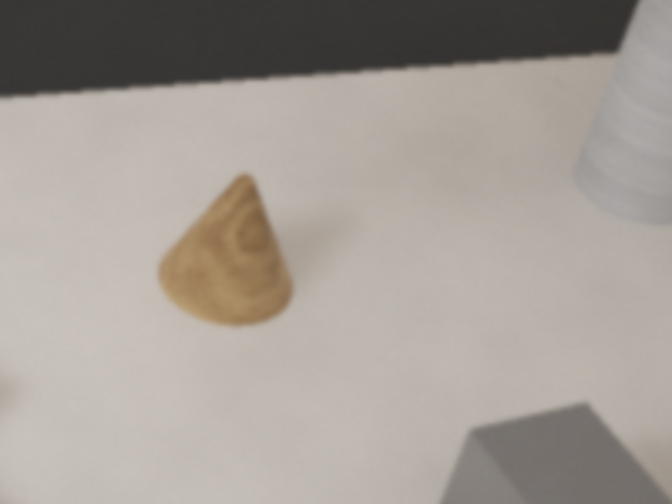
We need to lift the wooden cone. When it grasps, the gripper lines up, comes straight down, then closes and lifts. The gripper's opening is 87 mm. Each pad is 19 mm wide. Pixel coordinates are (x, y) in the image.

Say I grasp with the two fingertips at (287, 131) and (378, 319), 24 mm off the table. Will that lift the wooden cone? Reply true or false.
false
